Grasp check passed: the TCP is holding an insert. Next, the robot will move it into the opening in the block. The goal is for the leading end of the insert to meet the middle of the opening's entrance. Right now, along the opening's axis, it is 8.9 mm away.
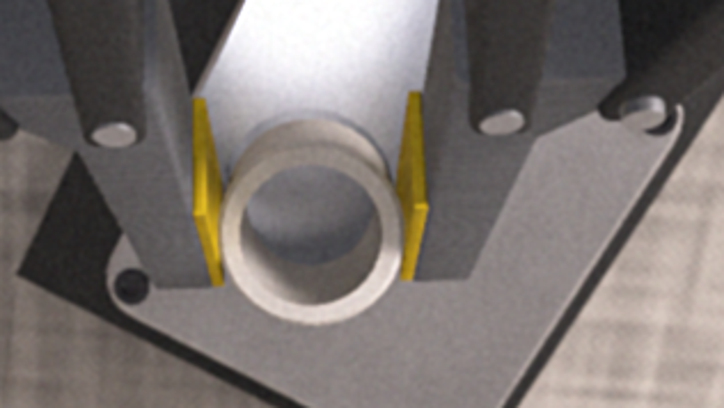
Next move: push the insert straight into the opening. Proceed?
Yes. It's lined up and straight, so guide it straight in.

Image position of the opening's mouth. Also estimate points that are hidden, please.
(307, 196)

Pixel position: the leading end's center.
(310, 203)

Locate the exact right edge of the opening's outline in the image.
(393, 196)

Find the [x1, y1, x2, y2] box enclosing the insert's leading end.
[227, 119, 392, 283]

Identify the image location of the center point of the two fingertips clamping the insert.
(310, 233)

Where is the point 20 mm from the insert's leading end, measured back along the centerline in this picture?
(310, 229)

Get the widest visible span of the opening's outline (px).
172 px

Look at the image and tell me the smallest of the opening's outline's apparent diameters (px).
170 px

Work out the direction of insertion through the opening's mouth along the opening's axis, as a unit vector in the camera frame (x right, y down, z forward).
[-0.01, -0.36, 0.93]

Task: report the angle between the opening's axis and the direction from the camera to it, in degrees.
11°

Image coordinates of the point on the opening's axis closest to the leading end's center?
(307, 206)

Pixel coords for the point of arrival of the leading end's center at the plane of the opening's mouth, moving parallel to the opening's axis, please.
(309, 193)

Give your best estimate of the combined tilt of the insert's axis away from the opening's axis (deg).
0°

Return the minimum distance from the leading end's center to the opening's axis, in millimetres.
1 mm
